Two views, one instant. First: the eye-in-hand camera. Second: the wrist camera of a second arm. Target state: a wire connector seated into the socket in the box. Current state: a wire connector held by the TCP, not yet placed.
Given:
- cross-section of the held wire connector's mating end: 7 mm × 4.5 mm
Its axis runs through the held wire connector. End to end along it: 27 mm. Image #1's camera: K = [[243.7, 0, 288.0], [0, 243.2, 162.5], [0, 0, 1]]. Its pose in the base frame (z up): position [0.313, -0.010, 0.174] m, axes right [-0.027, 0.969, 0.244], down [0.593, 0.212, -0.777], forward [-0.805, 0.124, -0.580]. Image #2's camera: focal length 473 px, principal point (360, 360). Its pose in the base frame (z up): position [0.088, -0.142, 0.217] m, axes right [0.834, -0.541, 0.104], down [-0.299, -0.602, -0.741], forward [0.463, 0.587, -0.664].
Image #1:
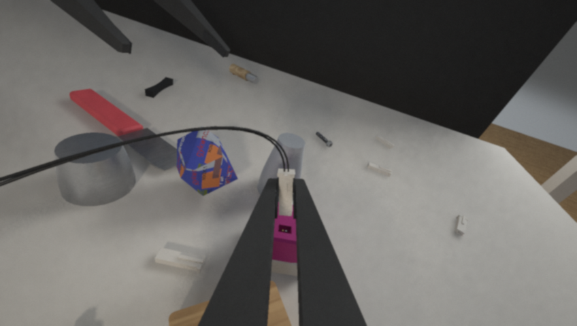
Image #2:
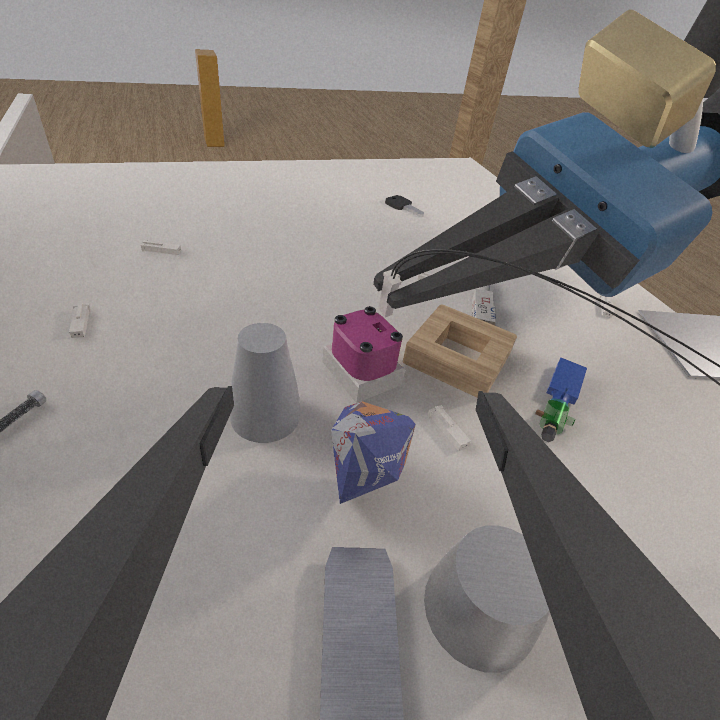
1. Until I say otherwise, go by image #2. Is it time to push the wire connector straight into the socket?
No. Tilt the wire connector's back end 16 deg further from the camera, pivoting on its leading end. Twist it 5 deg anticlockwise, as seen from its back end. Move the wire connector 1.4 mm to the left and 2.5 mm further from the camera. Then guide it straight in.
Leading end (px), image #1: (285, 213)
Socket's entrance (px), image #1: (285, 229)
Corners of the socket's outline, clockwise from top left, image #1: (278, 224), (291, 226), (291, 233), (278, 231)
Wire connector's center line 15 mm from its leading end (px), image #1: (286, 190)
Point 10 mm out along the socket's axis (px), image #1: (289, 218)
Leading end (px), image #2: (385, 311)
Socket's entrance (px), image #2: (379, 327)
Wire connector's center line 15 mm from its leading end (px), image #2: (389, 293)
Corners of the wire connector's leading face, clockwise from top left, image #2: (378, 308), (385, 305), (392, 315), (384, 318)
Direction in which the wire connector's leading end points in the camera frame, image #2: [-0.09, 0.53, 0.84]
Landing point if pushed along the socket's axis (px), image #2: (381, 330)
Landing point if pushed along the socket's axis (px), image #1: (280, 227)
